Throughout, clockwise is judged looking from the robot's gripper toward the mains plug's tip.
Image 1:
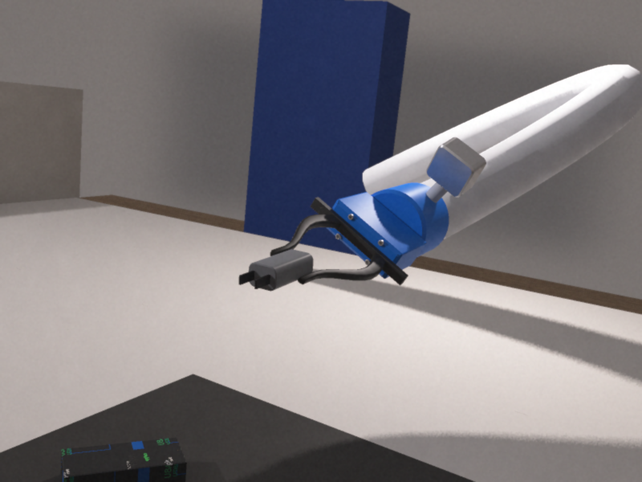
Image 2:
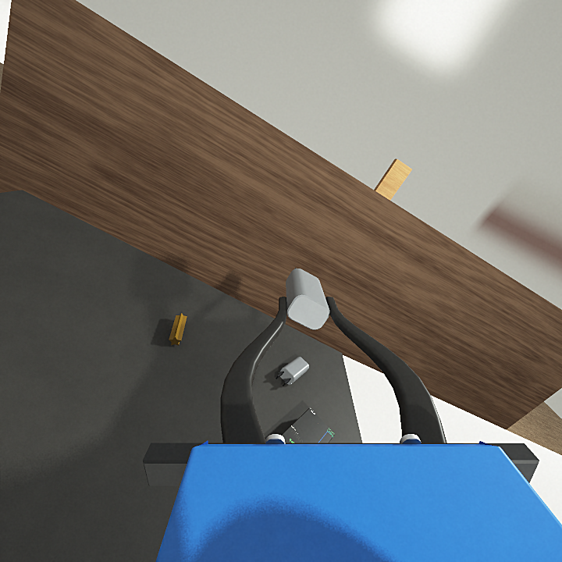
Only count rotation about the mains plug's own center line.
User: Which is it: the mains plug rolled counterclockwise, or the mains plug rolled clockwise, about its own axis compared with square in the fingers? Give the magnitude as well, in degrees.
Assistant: Clockwise, 29°
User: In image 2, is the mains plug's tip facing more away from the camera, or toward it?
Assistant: Away
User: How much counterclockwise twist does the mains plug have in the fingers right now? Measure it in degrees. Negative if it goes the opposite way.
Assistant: -29
